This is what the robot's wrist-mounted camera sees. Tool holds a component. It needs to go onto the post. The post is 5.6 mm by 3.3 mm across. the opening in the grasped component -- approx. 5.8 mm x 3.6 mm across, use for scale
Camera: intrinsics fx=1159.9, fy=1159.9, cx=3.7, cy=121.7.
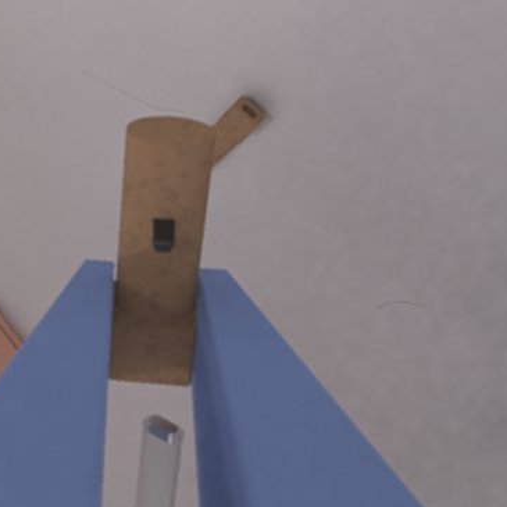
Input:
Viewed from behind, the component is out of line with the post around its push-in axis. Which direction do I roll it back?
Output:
Clockwise
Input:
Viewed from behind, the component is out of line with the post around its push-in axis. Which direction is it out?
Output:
Counterclockwise
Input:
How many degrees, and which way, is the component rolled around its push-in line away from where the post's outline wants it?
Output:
32.0° counterclockwise.
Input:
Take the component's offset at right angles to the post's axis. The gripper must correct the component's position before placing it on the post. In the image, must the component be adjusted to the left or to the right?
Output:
To the right
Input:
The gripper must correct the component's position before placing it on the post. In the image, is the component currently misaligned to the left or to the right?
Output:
To the left
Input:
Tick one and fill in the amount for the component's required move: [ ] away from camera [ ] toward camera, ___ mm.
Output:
Toward camera, 3.3 mm
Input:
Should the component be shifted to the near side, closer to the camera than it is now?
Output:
Yes
